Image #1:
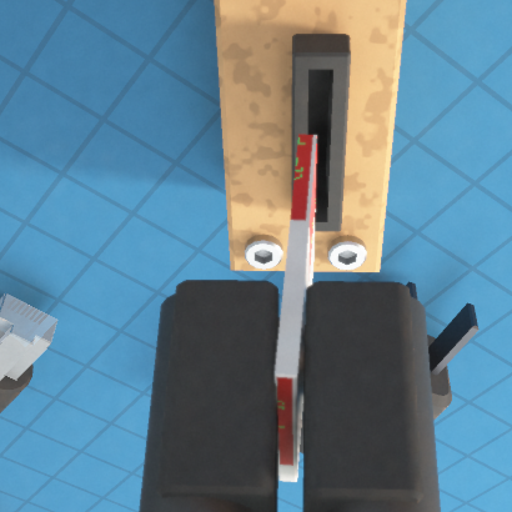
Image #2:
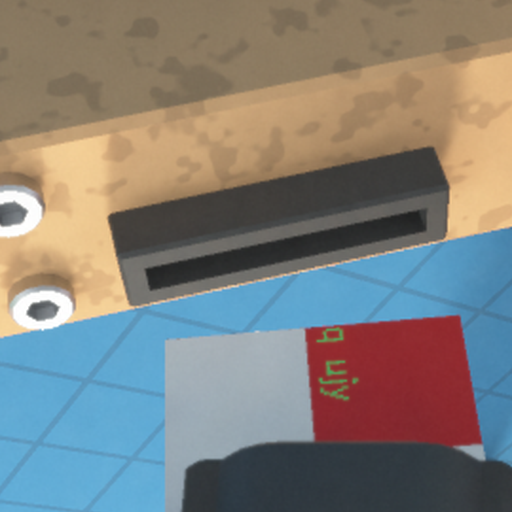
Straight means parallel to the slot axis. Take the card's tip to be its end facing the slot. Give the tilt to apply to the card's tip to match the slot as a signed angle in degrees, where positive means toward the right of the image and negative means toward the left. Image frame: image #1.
-4°

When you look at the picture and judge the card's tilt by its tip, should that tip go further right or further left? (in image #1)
The tip should go further left.

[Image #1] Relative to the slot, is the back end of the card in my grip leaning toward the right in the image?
No

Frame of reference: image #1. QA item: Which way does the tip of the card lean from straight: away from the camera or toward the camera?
The tip leans 10° toward the camera.

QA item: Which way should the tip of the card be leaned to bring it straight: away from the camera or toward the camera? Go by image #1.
The tip should be leaned 10° away from the camera.

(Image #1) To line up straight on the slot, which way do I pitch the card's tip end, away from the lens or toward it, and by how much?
Away from the lens, 10°

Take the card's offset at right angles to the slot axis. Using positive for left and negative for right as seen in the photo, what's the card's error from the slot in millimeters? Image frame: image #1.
+1.6 mm
